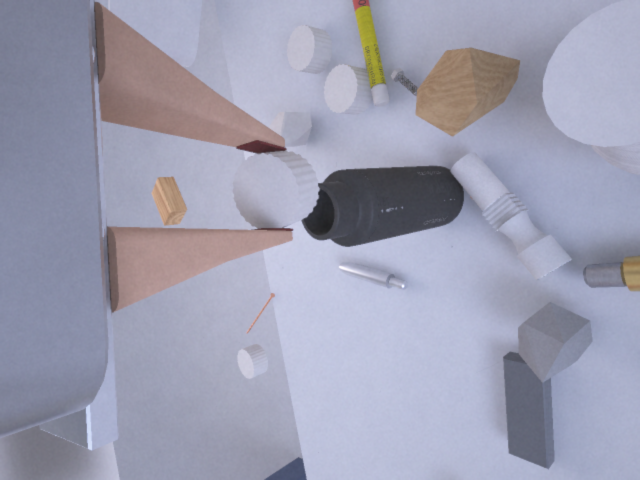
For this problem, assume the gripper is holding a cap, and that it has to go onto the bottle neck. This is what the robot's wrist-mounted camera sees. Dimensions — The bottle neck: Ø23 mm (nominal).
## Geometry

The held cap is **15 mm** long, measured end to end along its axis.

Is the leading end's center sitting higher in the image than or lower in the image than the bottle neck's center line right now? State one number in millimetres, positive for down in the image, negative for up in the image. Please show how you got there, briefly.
Leading end at [286, 187], bottle neck at [317, 212]
Gap along the axis ≈ 12.6 mm
Pushed straight on, it lands at [311, 185]
Its miss has a component of 27.2 px up in the image
Scale that way ≈ 2.52 px/mm
Offset = 27.2 / 2.52 = 10.8 mm
So: -10.8

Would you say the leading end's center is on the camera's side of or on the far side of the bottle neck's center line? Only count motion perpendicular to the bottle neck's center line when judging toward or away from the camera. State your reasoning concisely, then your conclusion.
Leading end at [286, 187], bottle neck at [317, 212]
Gap along the axis ≈ 12.6 mm
Pushed straight on, it lands at [311, 185]
Its miss has a component of 3.7 px away from the camera
Scale that way ≈ 1.69 px/mm
Offset = 3.7 / 1.69 = 2.2 mm
So: Far side

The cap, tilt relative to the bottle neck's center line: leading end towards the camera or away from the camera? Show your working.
If it were straight, the cap would be seen about 51° from end-on
It's seen about 31° from end-on
Its tail end leans 51 - 31 = 20° towards the camera, so its leading end points away from the camera
So: Away

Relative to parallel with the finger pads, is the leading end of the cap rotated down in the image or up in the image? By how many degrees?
Up, 14°

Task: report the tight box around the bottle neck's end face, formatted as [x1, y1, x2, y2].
[299, 184, 337, 239]

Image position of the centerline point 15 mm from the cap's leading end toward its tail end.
[265, 193]

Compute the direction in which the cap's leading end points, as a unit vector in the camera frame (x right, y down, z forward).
[0.44, -0.23, 0.87]

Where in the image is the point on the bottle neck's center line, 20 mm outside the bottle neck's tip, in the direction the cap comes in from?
[277, 217]

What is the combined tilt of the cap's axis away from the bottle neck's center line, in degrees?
22°
